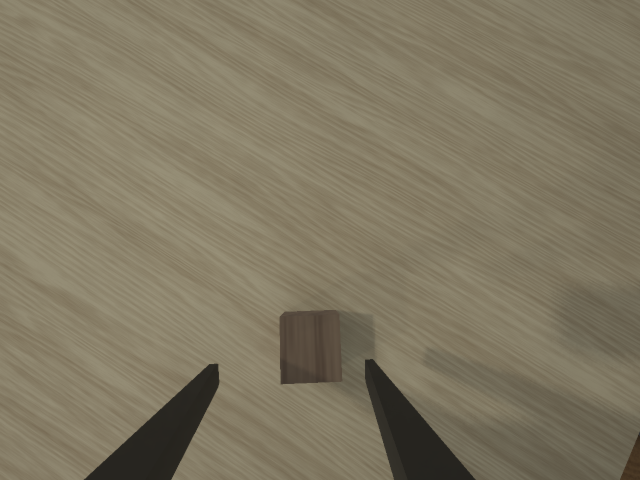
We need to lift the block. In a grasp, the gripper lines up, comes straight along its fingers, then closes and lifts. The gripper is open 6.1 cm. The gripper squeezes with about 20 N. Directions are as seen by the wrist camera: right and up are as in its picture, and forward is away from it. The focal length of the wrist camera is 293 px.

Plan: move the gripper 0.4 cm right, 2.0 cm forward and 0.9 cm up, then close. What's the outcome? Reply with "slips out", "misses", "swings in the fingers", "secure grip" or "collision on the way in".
misses
